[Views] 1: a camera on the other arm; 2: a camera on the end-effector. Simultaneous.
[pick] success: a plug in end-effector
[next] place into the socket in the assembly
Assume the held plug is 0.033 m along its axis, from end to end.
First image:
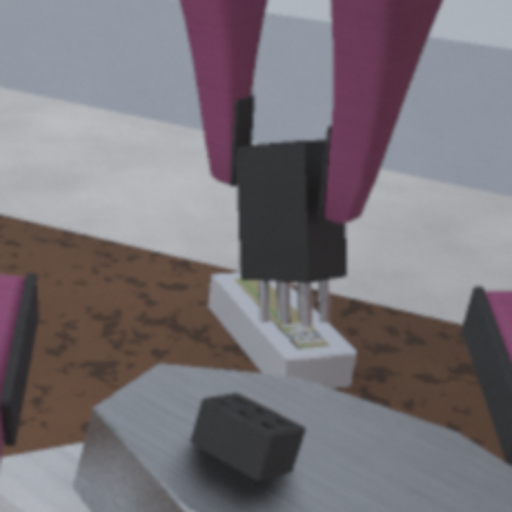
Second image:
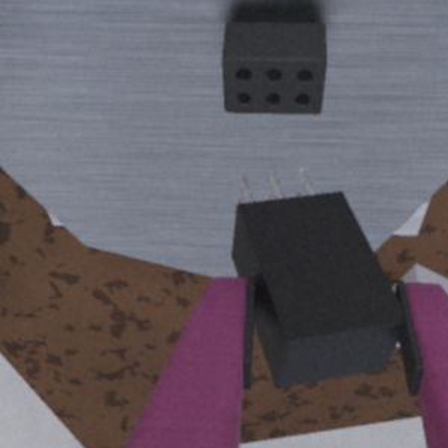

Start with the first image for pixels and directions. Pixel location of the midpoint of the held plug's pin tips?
(294, 321)

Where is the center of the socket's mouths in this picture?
(254, 412)

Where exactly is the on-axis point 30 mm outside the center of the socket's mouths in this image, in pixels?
(300, 261)

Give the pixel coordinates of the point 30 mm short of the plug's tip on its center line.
(289, 159)

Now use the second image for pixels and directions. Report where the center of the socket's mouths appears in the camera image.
(273, 88)

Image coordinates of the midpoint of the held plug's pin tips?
(269, 187)

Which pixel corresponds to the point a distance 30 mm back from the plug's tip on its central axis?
(333, 338)

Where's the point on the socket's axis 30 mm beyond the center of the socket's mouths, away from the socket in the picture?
(268, 231)

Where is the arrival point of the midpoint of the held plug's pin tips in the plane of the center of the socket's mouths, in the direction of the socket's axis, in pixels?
(272, 107)

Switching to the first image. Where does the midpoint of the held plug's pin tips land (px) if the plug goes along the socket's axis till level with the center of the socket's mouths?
(267, 410)

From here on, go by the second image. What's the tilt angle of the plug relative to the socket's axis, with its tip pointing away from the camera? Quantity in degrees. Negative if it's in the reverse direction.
+6.5

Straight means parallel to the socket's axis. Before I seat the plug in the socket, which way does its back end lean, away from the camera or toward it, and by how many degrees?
Toward the camera, by 6.5 degrees.

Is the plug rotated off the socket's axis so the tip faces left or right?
left

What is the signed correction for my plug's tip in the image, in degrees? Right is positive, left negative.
17.6°

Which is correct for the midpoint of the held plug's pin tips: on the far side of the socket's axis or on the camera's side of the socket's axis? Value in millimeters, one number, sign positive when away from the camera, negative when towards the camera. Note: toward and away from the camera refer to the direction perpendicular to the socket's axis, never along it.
+4.3

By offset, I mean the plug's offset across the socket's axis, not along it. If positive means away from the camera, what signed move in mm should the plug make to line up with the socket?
-4.3 mm

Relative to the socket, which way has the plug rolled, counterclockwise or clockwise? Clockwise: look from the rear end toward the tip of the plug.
clockwise

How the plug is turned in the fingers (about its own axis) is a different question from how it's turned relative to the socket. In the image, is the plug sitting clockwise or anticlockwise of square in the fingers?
clockwise

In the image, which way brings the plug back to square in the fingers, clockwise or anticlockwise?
anticlockwise
